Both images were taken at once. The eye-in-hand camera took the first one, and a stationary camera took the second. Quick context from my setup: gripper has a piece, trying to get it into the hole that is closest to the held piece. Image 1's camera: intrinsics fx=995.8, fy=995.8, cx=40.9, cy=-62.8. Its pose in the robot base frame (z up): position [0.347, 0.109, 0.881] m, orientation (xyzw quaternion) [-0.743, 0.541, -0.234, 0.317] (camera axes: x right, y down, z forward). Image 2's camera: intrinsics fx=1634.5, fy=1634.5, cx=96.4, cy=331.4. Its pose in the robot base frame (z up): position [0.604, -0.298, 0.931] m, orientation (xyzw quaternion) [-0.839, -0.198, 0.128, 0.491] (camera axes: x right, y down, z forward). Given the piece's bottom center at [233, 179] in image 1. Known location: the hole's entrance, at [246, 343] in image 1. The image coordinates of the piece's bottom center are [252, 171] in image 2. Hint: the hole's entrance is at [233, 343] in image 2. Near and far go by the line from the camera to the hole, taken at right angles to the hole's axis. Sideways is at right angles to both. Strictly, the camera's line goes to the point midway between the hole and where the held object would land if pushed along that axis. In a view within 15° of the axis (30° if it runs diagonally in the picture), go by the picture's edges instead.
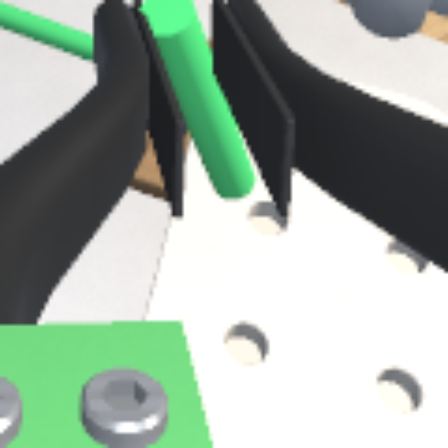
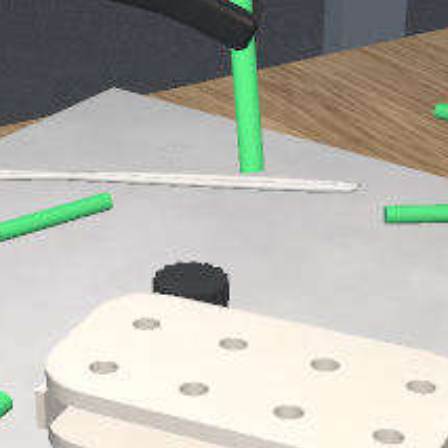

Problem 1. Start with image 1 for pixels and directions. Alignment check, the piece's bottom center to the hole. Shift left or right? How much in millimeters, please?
right, 10 mm

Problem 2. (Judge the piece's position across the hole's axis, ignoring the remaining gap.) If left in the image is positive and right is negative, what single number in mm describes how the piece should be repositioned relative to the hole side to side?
-10 mm

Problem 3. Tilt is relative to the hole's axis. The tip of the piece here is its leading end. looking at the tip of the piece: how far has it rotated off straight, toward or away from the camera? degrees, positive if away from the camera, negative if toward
+14°

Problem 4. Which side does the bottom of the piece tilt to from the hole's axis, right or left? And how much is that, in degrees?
right, 14°

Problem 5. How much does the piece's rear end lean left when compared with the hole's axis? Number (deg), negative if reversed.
14
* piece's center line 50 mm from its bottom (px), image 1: [166, 12]
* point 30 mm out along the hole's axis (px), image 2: [235, 253]
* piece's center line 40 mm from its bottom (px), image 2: [241, 31]
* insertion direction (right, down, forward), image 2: [0.02, 0.87, 0.49]
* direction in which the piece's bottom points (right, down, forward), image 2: [0.09, 0.98, 0.17]
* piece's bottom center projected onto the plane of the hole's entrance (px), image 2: [247, 329]
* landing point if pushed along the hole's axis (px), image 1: [197, 326]
